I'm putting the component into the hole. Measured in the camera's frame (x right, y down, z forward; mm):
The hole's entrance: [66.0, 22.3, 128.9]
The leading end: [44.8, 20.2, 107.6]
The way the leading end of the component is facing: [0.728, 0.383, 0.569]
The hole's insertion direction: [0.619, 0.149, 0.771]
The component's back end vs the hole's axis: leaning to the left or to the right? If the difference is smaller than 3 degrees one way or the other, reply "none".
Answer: left
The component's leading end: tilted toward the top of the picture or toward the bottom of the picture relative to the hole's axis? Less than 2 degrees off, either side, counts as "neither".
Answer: down
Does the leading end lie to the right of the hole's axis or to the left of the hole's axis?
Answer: left
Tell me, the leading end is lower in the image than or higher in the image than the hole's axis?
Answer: lower
